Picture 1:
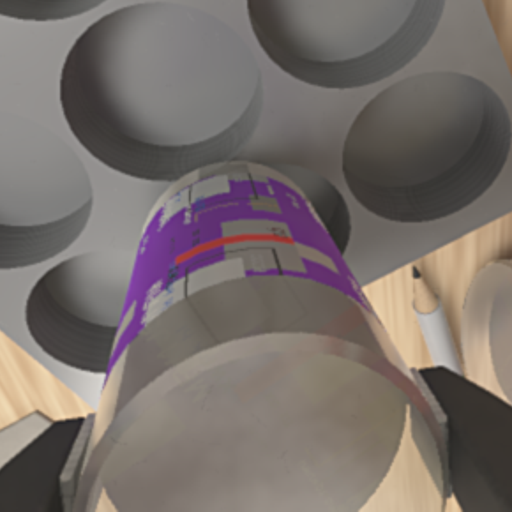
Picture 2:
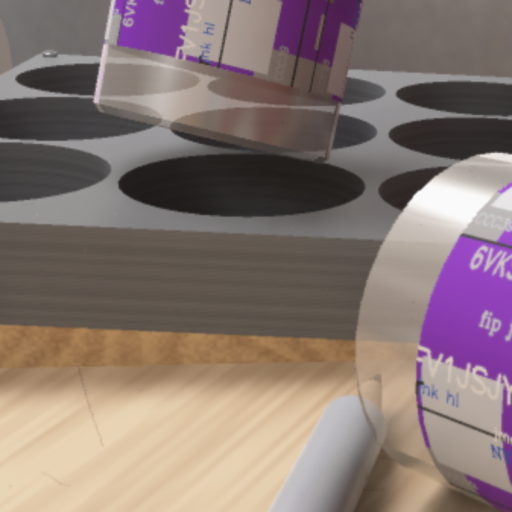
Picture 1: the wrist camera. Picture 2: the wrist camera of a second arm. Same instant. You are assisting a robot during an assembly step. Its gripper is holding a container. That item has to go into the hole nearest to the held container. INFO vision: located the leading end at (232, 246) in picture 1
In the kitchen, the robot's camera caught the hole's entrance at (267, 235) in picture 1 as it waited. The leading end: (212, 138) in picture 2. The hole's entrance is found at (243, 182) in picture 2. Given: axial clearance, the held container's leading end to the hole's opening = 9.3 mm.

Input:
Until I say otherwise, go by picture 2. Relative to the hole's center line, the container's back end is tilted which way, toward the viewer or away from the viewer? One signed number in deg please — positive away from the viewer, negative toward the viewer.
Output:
13
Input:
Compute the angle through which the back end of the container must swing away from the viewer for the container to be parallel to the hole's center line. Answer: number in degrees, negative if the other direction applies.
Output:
-13
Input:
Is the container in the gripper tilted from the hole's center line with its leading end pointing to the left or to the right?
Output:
left
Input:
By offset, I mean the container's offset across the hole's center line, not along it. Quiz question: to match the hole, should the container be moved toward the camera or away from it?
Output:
Toward it
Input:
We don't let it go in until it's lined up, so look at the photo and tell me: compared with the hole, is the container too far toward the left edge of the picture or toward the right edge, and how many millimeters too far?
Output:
Toward the left edge, 8 mm
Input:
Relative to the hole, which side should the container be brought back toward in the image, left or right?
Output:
Right
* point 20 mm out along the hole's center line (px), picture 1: (272, 272)
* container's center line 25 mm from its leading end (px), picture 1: (236, 277)
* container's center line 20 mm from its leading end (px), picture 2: (226, 65)
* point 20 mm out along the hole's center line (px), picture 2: (242, 108)
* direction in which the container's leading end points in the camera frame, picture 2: [-0.23, 0.96, 0.17]
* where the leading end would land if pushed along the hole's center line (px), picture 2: (213, 171)
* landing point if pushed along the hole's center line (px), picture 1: (231, 229)
